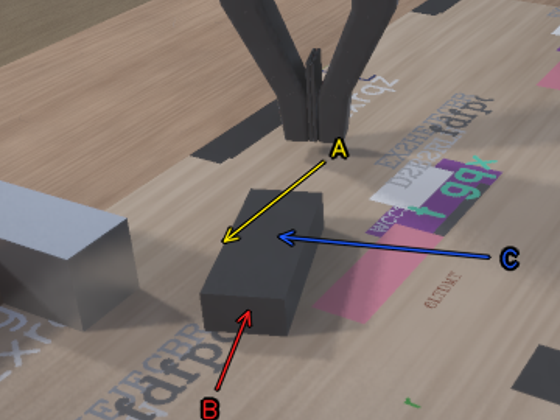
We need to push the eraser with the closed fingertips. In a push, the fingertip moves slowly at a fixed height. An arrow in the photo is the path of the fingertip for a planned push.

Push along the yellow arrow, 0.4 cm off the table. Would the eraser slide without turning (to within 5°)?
No
